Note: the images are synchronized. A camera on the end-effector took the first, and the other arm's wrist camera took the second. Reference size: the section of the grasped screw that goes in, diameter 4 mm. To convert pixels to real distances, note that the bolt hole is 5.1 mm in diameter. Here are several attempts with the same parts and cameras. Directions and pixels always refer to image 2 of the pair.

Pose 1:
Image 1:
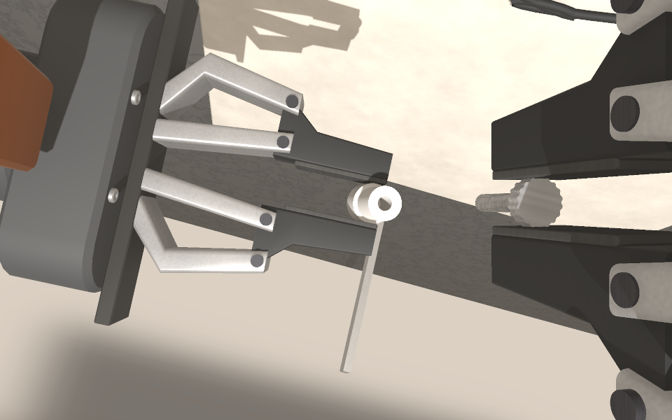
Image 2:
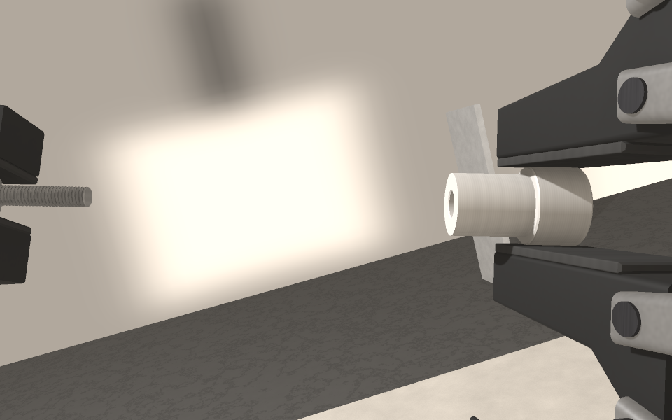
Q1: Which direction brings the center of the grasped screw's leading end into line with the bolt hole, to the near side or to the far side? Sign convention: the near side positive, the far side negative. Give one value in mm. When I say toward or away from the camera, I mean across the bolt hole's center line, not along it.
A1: 0.0
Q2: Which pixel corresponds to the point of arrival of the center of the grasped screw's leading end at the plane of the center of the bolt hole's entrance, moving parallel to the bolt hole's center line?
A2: (450,204)
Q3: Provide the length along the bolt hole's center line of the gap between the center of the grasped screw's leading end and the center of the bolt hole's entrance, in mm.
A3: 69.4 mm

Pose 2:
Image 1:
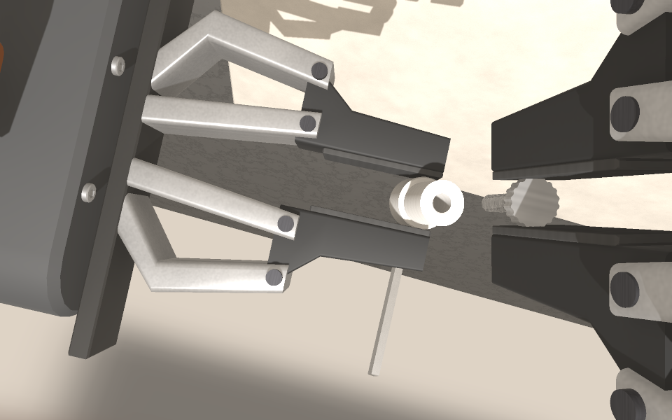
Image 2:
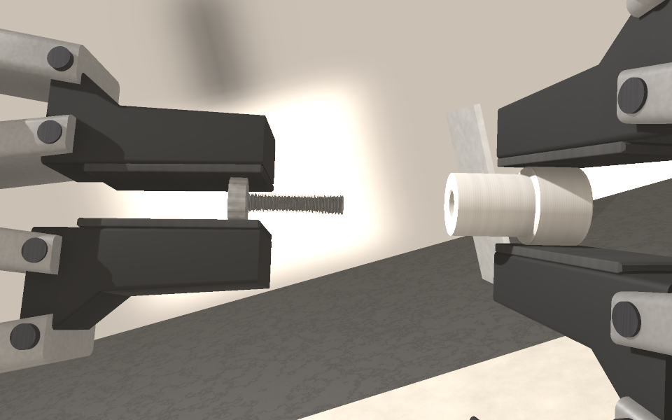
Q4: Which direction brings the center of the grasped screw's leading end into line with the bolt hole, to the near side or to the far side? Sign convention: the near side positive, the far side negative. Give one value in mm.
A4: +3.1
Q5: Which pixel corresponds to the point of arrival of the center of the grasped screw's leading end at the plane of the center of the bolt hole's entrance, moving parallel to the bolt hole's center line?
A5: (447,207)
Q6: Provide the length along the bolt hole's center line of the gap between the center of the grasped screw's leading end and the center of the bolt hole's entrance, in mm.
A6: 20.6 mm

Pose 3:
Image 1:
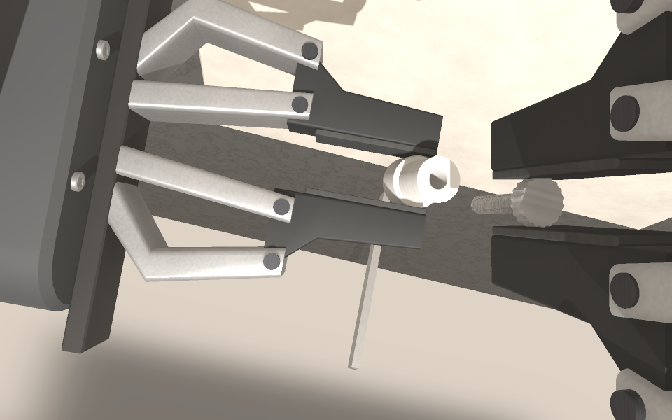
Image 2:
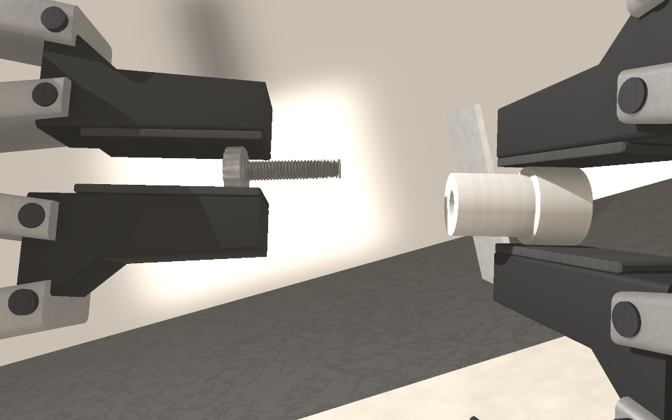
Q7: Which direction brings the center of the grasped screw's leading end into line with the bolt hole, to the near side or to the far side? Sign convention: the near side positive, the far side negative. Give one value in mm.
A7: +1.5
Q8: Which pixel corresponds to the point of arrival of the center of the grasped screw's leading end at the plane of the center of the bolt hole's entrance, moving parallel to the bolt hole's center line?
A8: (450,171)
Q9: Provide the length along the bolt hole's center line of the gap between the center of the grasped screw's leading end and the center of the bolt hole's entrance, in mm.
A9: 21.3 mm

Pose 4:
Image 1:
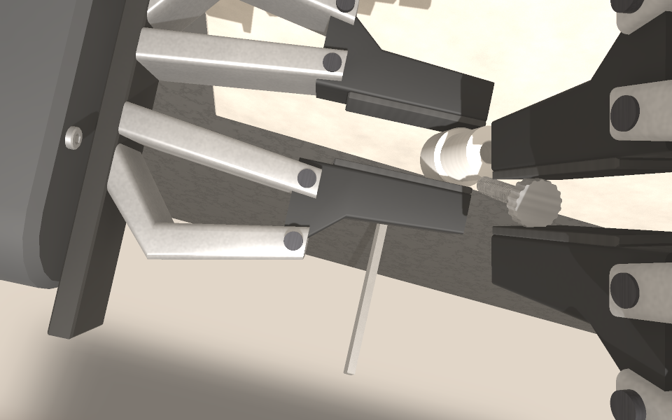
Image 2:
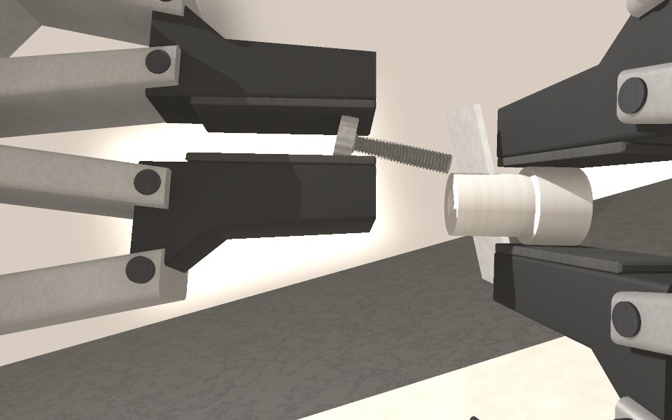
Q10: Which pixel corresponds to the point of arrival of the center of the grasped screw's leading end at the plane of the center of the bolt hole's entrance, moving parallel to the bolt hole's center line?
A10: (452,164)
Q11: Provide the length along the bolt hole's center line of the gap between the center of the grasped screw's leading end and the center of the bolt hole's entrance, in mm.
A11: 0.5 mm

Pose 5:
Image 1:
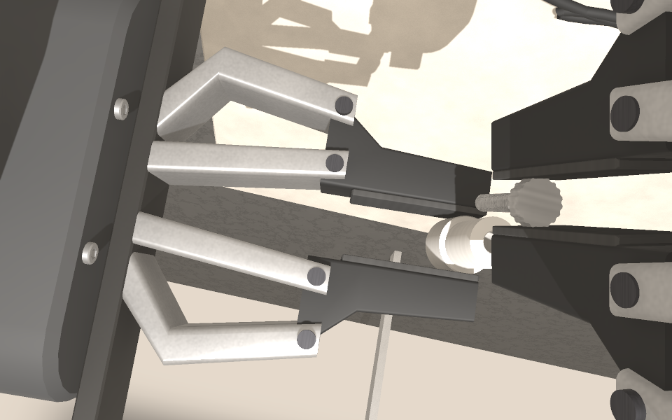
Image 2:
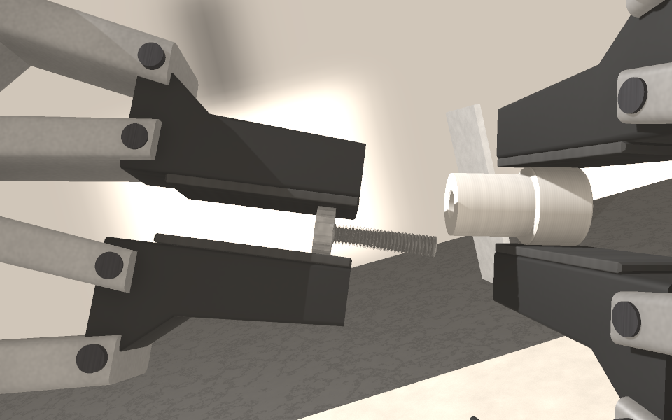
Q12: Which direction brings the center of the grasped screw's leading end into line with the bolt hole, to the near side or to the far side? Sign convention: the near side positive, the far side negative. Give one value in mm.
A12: -5.6
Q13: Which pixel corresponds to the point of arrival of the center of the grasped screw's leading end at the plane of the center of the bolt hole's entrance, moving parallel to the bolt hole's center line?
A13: (457,247)
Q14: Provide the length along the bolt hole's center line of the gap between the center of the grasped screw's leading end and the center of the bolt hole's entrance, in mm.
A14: 3.9 mm

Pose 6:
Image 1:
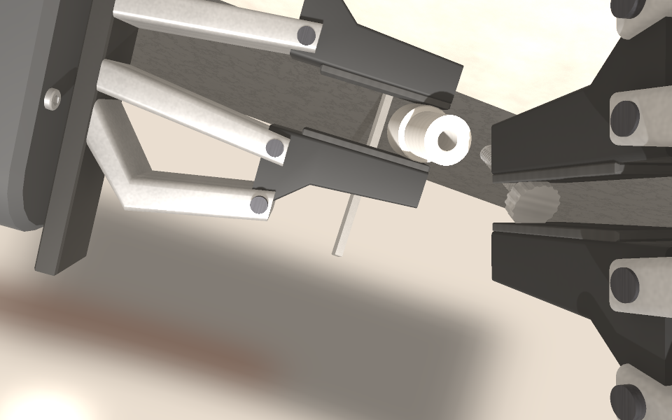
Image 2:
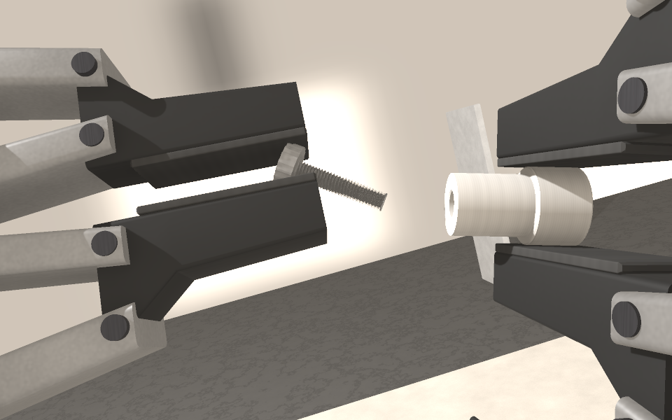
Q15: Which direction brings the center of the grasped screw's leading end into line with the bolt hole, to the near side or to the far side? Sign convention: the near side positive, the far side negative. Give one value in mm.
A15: +4.2
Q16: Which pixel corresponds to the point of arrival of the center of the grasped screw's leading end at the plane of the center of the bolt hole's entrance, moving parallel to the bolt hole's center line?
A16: (446,203)
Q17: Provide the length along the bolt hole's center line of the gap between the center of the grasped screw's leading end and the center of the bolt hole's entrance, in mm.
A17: 12.4 mm
